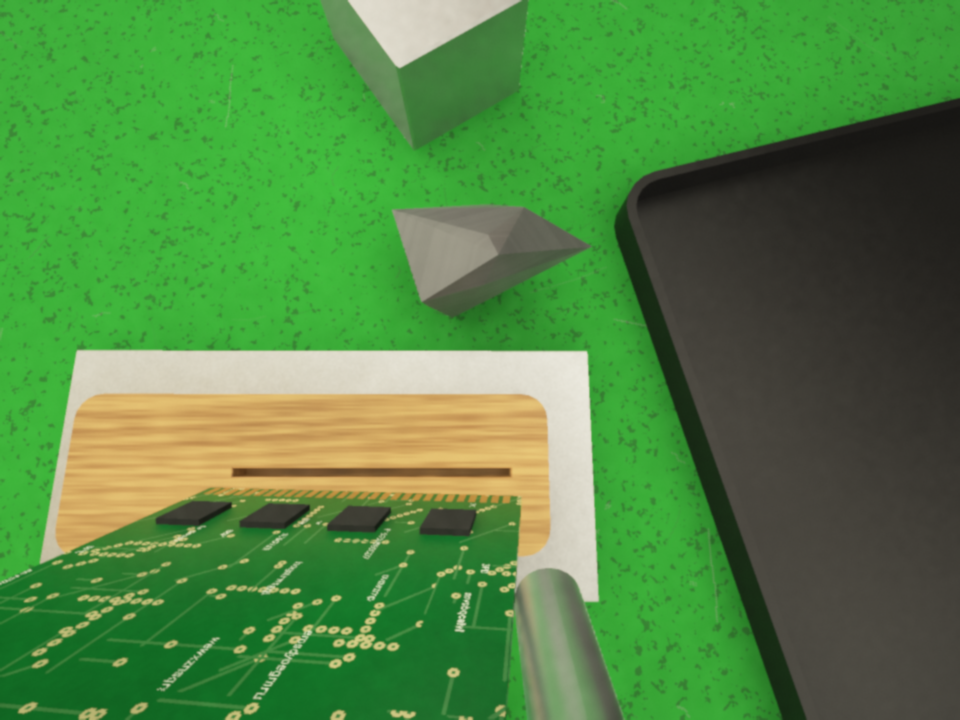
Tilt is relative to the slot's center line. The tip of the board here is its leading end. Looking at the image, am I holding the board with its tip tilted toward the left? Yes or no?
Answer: No
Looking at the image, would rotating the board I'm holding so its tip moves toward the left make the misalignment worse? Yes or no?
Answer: No
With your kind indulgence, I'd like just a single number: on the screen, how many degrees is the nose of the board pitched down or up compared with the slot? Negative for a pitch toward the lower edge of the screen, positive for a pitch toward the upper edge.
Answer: +13°
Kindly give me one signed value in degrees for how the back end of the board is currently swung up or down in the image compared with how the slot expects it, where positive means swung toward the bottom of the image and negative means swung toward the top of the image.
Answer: +13°
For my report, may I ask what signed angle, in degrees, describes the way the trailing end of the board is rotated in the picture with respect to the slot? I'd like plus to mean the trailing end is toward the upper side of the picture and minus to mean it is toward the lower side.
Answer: -13°
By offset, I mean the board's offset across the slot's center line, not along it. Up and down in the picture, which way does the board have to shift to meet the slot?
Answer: Up
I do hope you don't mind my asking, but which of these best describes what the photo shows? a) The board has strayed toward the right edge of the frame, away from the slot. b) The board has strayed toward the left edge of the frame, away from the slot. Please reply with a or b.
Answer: a
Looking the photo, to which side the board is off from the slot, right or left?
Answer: Right
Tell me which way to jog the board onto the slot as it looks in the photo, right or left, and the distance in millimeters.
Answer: Left, 1.0 millimeters
